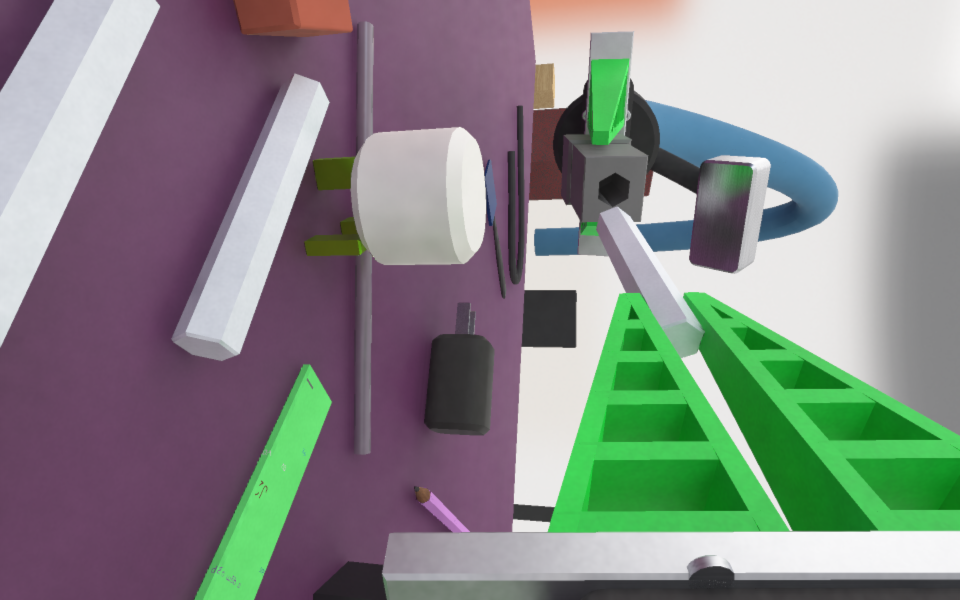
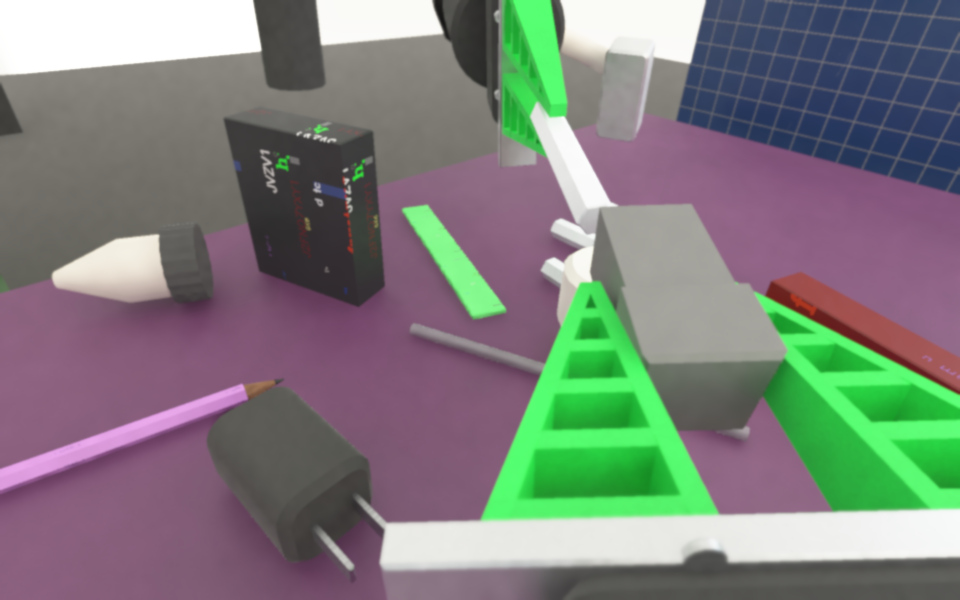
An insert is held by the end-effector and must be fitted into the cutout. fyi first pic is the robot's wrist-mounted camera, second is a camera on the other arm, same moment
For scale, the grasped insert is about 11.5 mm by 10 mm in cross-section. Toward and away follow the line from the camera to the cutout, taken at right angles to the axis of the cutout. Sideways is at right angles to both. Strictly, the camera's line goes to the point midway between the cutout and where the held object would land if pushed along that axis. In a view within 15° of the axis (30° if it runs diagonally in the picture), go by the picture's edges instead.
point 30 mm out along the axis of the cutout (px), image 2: (614, 179)
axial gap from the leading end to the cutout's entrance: 11.8 mm
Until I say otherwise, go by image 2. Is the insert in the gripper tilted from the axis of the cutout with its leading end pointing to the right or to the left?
right
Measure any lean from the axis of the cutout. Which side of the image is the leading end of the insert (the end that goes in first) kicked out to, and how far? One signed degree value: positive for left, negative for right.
-5°
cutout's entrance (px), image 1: (613, 190)
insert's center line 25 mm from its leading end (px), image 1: (630, 254)
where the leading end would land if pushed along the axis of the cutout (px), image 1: (605, 213)
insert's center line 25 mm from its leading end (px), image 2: (574, 174)
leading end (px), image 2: (597, 220)
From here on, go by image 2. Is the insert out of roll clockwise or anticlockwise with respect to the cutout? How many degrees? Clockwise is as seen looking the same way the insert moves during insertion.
7 deg clockwise
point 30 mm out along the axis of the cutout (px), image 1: (634, 212)
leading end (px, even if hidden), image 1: (612, 222)
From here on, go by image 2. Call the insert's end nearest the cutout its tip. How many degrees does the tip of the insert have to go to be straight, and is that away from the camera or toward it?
3°, toward the camera
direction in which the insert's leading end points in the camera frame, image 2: [0.12, 0.69, -0.71]
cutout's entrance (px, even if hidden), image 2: (637, 238)
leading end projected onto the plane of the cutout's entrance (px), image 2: (605, 246)
